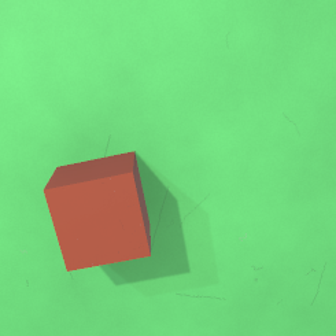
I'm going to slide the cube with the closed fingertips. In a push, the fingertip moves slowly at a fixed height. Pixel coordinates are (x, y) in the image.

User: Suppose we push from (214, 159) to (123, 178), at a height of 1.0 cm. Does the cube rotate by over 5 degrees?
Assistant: Yes
